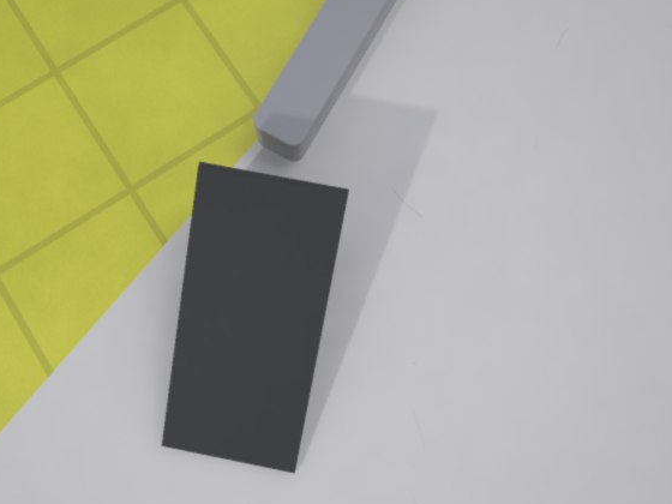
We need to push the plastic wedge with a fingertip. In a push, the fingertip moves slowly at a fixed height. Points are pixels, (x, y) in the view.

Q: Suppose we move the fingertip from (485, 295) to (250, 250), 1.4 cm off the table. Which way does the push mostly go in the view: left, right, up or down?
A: left

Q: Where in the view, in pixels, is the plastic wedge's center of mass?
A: (260, 290)

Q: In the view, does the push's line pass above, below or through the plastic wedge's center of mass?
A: Above it

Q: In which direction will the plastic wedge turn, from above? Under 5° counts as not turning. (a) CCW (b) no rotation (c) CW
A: a
